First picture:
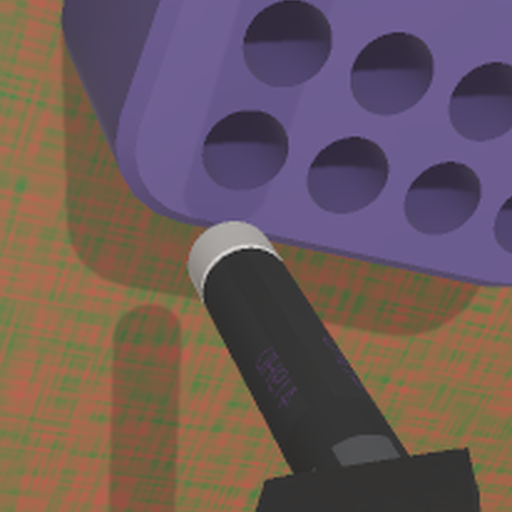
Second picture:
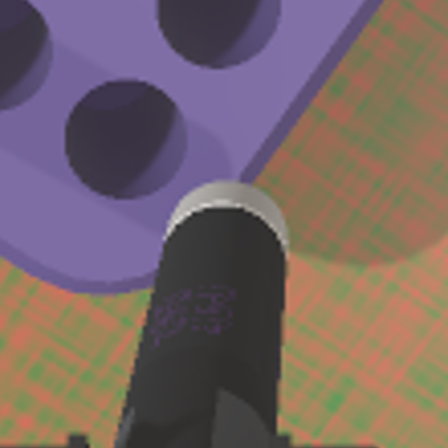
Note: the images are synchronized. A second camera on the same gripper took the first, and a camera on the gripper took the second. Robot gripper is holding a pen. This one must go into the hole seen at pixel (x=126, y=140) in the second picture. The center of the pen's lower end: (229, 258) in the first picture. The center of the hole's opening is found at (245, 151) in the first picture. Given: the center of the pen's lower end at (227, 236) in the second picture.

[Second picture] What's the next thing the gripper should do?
Tilt the pen's tail end 7.8° to the right and 3.2° away from the viewer, pivoting on its leading end. Shift the pen 6.1 mm to the left and 8.9 mm toward the viewer. Then slide it straight in.
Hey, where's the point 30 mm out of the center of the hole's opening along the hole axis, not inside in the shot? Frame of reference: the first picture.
(317, 278)
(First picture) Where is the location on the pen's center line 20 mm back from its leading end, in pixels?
(270, 328)
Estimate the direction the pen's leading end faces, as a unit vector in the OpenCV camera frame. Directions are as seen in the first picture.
[-0.34, -0.50, 0.79]
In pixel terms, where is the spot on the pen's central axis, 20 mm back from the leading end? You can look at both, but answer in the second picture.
(217, 304)
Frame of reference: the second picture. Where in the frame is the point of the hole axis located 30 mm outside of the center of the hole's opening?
(150, 233)
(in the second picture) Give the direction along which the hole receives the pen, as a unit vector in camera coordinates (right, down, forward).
[-0.11, -0.36, 0.93]
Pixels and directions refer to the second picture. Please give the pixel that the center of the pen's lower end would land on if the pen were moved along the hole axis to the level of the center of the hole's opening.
(218, 210)
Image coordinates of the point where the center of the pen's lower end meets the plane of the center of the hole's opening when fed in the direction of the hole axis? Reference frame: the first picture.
(211, 223)
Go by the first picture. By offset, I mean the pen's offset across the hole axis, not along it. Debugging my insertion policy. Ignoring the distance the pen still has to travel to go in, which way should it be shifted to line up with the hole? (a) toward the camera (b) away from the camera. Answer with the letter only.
a
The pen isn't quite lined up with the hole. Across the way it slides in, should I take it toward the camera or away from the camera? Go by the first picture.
toward
